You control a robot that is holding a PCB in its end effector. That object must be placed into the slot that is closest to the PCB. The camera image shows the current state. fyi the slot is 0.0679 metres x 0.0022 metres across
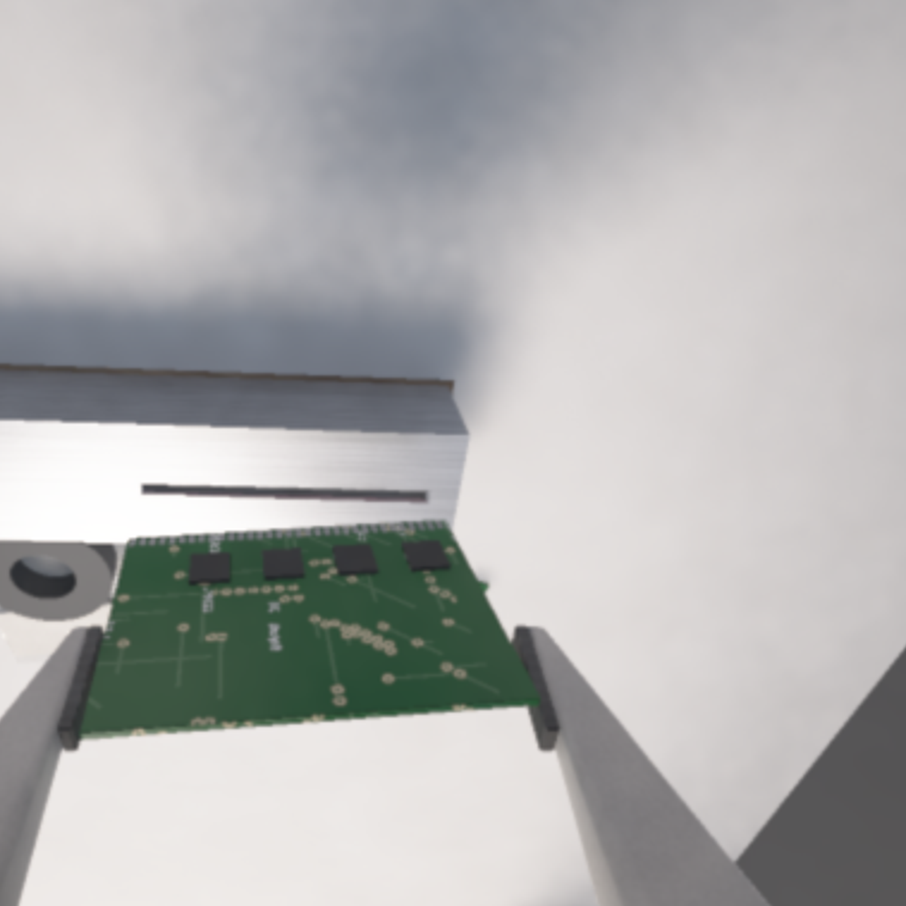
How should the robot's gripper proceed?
Tilt the PCB's tail end 3° left and 6° farther from the camera, pivoting on its leading end. Roll it 3° clockwise, as seen from its tail end. Shift the PCB 0.6 mm left and 4.3 mm farther from the camera. Then push it straight in.
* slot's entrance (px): (286, 493)
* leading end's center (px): (289, 530)
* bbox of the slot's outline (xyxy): [145, 485, 425, 500]
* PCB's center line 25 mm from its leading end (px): (299, 599)
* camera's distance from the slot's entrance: 18.1 cm
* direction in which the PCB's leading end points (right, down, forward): [-0.09, -0.39, 0.91]
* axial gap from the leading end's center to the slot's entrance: 20.8 mm
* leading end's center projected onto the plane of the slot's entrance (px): (288, 477)
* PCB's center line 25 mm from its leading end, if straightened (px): (291, 612)
